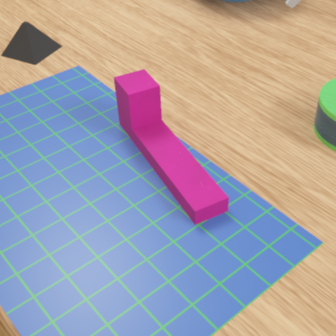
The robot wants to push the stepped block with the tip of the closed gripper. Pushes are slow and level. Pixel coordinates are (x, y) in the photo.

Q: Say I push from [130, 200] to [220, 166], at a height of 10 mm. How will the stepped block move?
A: It slides, and turns counterclockwise by about 35° (seen from above).
